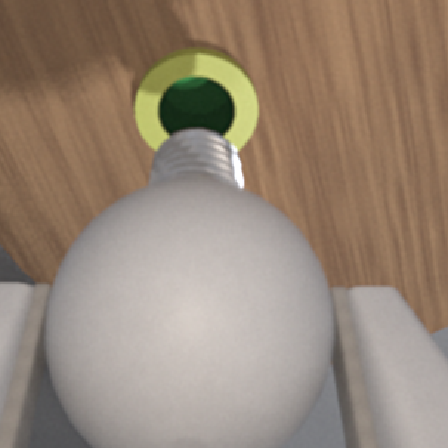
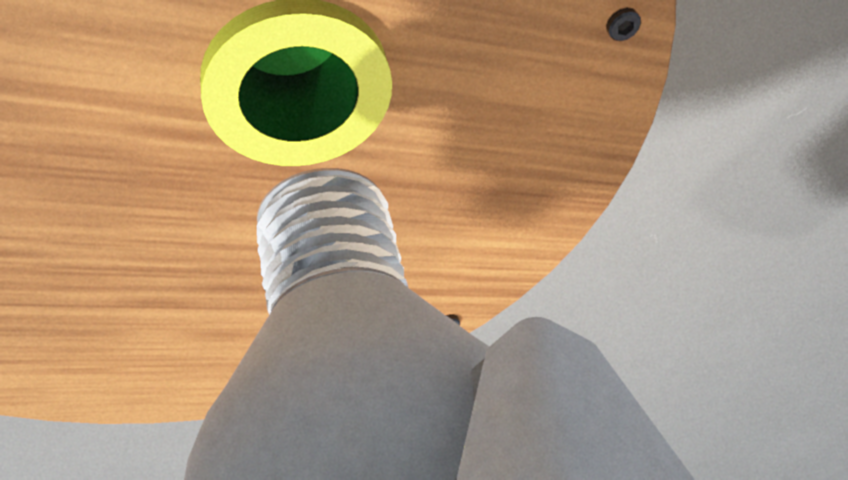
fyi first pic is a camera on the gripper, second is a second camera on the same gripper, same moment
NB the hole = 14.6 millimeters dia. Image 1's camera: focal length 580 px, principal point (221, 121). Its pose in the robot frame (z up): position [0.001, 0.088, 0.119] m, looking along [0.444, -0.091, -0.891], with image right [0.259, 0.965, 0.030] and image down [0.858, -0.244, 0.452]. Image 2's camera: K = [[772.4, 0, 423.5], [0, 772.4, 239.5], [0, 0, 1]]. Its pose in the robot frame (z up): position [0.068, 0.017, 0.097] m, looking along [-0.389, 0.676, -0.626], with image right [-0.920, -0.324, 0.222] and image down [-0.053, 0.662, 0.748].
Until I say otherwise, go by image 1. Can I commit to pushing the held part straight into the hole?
Yes. It's lined up and straight, so guide it straight in.
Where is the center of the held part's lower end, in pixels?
(196, 166)
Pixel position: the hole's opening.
(196, 112)
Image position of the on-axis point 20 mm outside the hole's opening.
(195, 168)
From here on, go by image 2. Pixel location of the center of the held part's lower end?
(321, 212)
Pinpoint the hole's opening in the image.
(299, 96)
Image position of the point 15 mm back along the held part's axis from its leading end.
(344, 327)
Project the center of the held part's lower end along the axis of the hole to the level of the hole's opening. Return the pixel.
(299, 97)
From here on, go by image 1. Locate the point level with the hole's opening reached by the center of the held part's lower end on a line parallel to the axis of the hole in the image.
(197, 112)
